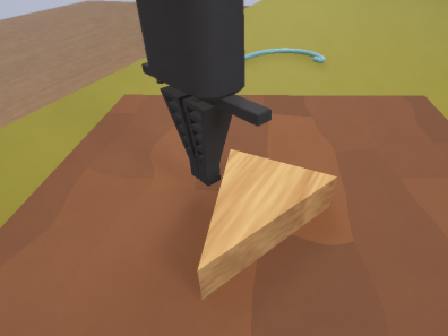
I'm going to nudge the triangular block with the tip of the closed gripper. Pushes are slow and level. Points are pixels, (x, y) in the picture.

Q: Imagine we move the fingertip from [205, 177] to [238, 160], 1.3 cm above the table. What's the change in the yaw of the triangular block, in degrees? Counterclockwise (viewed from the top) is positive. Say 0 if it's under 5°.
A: -17
